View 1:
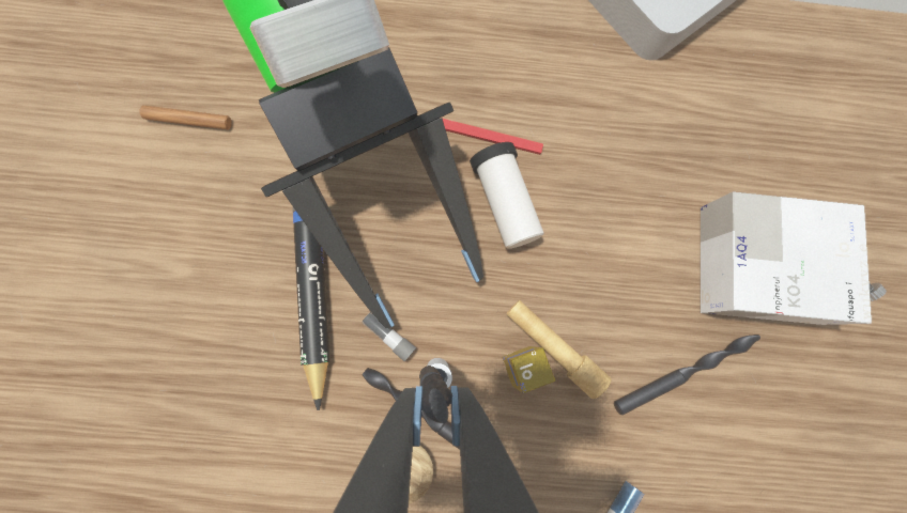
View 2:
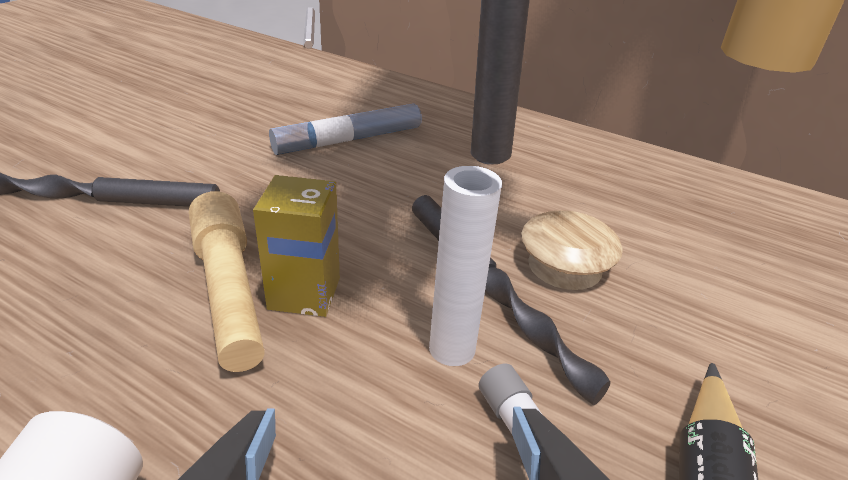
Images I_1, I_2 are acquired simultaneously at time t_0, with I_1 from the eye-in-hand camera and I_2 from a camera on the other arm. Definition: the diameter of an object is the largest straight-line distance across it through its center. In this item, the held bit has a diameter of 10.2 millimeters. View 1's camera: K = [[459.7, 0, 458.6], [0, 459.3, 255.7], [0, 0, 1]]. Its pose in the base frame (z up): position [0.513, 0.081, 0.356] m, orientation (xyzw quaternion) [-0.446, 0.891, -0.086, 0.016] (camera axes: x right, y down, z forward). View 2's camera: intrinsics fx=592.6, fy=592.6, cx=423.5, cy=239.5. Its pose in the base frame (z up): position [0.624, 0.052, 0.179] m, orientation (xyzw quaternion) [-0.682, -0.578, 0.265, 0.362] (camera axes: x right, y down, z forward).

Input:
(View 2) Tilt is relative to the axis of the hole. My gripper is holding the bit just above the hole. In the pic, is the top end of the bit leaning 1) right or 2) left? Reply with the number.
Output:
2

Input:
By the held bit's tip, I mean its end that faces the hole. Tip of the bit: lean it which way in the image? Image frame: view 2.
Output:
Left

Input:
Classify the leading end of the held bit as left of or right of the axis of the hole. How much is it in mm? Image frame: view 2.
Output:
right, 3.7 mm

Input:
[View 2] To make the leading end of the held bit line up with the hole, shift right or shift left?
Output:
left

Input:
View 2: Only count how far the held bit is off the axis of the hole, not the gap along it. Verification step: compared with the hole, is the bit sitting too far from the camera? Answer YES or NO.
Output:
NO

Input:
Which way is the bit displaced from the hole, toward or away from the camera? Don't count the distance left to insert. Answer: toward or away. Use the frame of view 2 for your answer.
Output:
toward
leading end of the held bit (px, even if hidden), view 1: [429, 375]
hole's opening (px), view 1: [437, 378]
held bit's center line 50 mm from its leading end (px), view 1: [432, 384]
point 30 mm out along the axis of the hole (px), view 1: [438, 383]
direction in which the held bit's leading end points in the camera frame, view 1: [-0.09, 0.18, 0.98]
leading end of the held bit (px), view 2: [490, 156]
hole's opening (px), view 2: [473, 180]
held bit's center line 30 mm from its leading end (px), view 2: [501, 36]
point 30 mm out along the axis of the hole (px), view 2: [486, 70]
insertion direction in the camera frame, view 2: [-0.06, 0.80, 0.60]
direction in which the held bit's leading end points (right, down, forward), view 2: [-0.02, 0.81, 0.59]
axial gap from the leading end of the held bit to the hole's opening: 9.4 mm
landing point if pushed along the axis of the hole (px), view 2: [486, 188]
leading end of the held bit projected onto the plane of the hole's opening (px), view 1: [429, 373]

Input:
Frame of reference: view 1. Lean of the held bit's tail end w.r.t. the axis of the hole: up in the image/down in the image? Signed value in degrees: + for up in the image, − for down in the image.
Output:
1

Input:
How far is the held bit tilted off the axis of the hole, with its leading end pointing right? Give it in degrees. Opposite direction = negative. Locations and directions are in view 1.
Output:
-2

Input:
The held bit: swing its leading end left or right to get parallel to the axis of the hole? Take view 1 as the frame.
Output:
right
